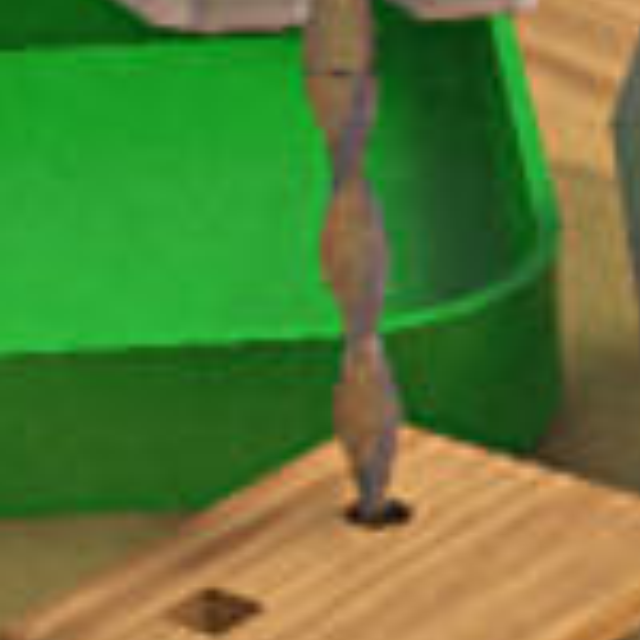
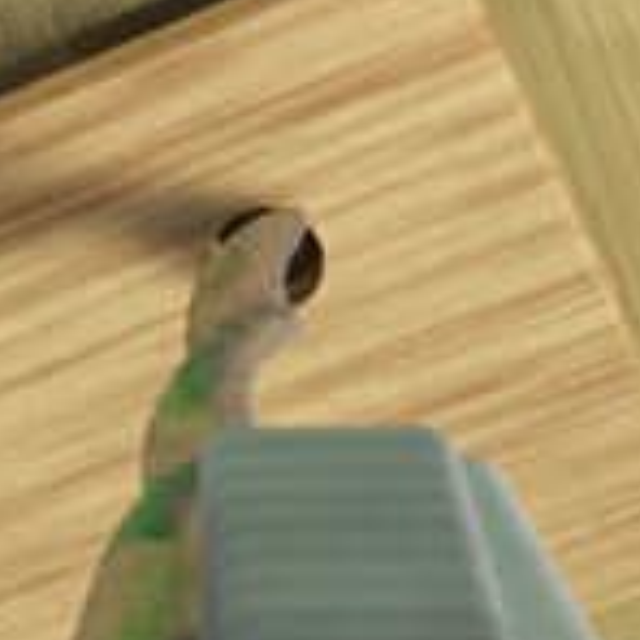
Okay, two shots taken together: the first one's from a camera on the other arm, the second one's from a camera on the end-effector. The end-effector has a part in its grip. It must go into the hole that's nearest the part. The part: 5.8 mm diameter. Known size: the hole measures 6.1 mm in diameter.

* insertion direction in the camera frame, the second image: [0.19, -0.33, 0.92]
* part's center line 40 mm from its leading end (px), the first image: (337, 50)
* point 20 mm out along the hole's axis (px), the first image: (369, 291)
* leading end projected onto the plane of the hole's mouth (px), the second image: (267, 244)
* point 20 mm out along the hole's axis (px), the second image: (240, 412)
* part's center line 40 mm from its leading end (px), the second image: (158, 610)
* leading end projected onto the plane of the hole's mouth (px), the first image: (373, 509)
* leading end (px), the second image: (266, 246)
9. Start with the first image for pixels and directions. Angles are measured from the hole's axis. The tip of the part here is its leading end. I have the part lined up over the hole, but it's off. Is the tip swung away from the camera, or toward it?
Away from the camera.
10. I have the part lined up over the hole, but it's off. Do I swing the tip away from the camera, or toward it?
Toward the camera.
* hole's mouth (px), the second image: (267, 261)
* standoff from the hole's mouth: 0.3 mm
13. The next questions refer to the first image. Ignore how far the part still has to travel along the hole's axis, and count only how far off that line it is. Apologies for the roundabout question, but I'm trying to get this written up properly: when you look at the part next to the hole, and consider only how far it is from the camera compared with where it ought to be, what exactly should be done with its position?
Move it closer to the camera
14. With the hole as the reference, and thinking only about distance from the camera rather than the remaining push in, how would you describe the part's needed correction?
Closer to the camera
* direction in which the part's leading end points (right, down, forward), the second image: [0.23, -0.35, 0.91]
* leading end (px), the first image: (373, 506)
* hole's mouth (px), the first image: (378, 513)
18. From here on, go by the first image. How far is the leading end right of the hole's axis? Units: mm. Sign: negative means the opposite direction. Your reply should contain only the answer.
-0.4
